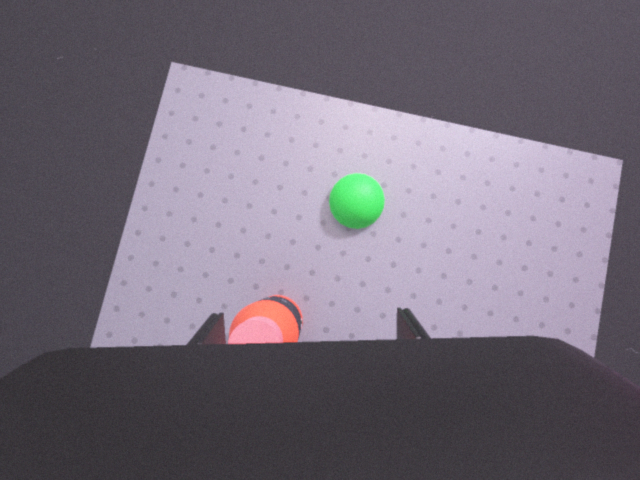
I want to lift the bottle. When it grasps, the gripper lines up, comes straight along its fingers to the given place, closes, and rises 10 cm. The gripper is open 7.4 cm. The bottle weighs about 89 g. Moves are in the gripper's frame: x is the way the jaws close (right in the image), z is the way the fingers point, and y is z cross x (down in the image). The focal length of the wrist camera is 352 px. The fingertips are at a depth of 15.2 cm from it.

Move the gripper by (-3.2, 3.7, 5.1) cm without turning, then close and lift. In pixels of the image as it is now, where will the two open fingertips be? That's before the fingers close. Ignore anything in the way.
(197, 357) and (322, 353)

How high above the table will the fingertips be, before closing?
8.2 cm

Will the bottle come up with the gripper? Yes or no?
Yes

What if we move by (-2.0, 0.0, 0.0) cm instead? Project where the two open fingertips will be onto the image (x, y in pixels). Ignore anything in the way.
(178, 334) and (349, 330)

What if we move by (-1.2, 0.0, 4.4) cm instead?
(223, 300) and (357, 297)

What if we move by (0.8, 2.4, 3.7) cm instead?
(259, 346) and (394, 342)

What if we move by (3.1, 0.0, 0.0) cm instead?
(296, 331) and (467, 326)

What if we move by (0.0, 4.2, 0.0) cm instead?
(231, 420) and (395, 415)

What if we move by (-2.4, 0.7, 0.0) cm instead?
(170, 349) and (340, 345)

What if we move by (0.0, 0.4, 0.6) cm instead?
(229, 335) and (393, 330)

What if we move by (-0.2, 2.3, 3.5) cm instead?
(240, 345) and (377, 342)
